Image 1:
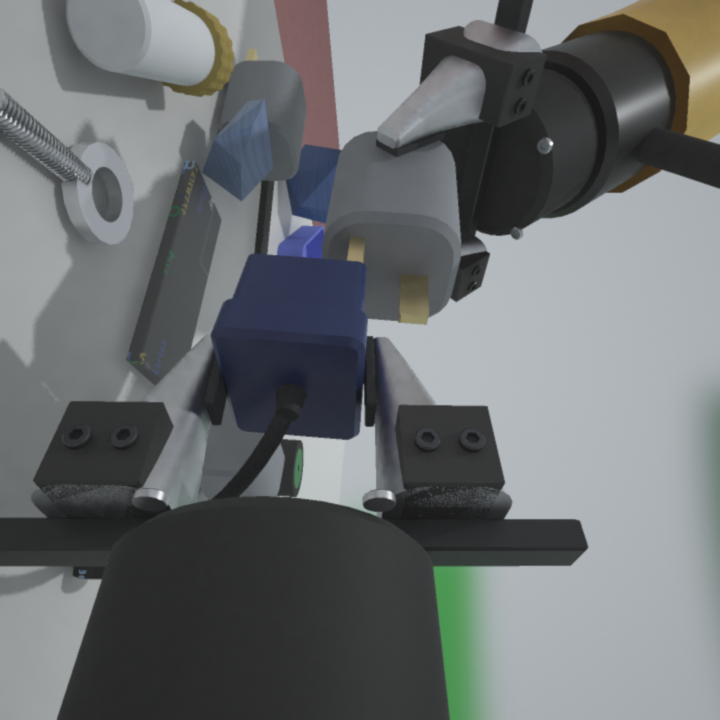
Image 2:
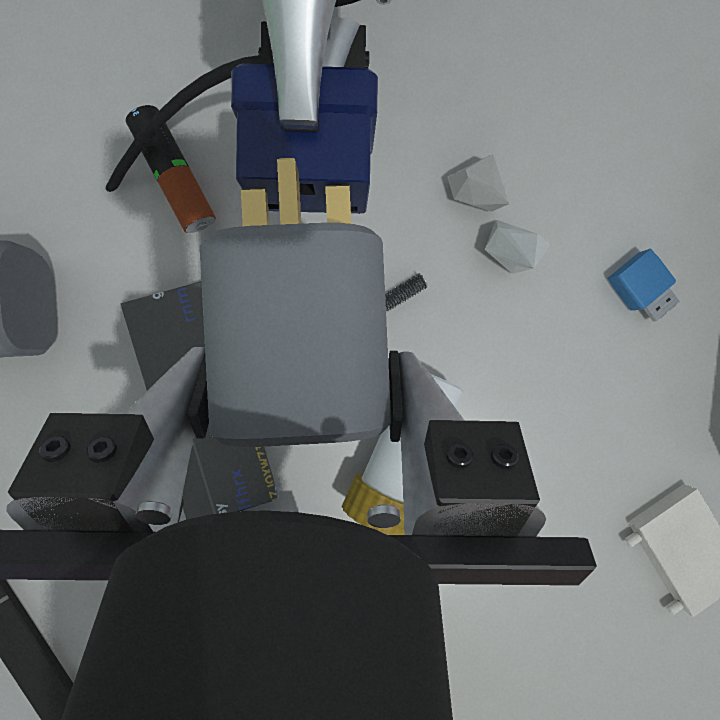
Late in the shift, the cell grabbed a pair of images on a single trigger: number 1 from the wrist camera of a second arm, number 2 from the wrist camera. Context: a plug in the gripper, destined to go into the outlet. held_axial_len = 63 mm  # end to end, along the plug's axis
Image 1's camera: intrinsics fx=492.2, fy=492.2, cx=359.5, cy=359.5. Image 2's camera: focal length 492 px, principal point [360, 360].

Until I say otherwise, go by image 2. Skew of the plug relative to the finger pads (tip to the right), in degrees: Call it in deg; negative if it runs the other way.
-4
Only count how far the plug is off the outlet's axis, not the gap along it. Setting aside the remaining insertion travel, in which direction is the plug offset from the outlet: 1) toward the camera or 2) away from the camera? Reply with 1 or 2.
1
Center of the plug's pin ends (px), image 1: [386, 318]
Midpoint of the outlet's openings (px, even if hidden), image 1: [309, 309]
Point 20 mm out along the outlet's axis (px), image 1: [319, 264]
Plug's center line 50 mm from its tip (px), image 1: [392, 209]
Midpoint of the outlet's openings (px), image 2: [307, 198]
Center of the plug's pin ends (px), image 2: [291, 175]
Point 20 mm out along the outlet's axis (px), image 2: [305, 267]
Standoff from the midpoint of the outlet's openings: 1.1 mm
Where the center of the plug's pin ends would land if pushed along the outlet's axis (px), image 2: [292, 171]
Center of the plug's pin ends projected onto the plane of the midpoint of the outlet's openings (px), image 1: [385, 320]
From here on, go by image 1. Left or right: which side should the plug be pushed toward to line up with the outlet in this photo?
left
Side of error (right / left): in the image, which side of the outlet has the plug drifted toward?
Right
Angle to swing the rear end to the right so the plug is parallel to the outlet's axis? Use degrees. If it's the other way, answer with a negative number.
0
